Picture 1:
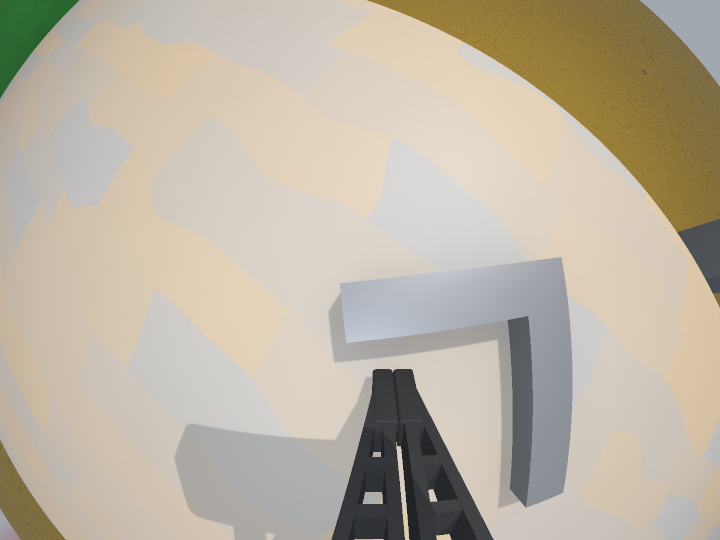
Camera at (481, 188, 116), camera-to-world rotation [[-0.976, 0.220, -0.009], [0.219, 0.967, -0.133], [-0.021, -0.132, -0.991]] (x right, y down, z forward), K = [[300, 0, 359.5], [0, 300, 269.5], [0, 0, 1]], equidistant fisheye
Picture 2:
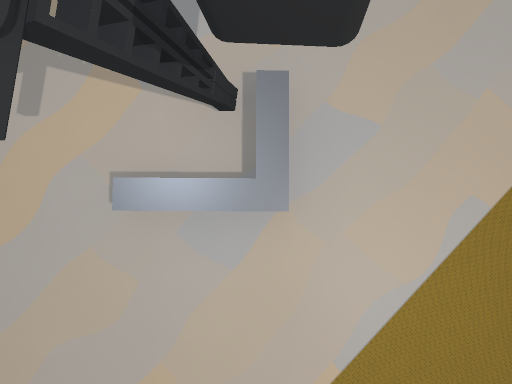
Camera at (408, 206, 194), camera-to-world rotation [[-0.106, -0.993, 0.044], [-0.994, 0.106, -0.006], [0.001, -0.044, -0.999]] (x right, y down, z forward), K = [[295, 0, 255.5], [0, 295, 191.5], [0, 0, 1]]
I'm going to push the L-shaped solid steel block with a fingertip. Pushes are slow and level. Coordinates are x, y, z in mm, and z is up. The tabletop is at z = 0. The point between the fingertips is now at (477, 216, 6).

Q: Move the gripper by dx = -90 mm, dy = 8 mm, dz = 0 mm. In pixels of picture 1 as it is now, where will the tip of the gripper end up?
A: (587, 335)

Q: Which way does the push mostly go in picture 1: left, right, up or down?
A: right

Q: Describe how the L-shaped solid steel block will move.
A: It slides along with almost no turn.
